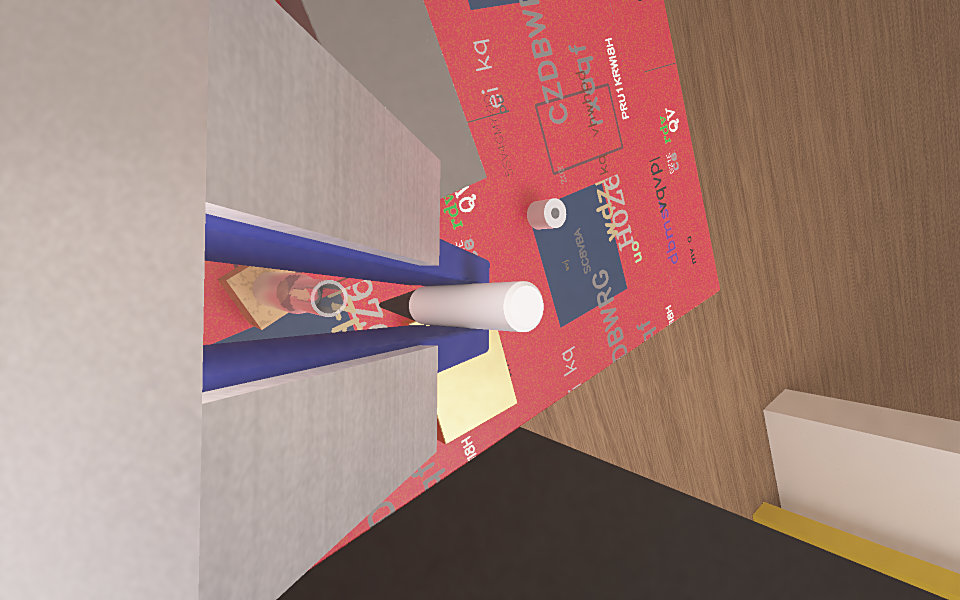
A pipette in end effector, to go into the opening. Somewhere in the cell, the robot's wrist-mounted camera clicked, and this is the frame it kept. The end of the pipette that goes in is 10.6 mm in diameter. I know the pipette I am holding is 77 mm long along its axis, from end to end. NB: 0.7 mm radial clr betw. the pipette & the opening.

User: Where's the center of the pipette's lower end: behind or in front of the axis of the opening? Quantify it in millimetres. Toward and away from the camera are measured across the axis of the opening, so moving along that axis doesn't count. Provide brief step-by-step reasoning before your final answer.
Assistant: Tip at [382, 304], opening at [329, 298]
Gap along the axis ≈ 43.5 mm
Pushed straight in, it lands at [338, 298]
Its miss has a component of 8.6 px away from the viewer
Scale that way ≈ 2.45 px/mm
Offset = 8.6 / 2.45 = 3.5 mm
Answer: 3.5 mm behind
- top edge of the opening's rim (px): [331, 283]
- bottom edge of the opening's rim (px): [326, 313]
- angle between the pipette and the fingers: 46 degrees
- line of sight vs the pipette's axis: 24 degrees
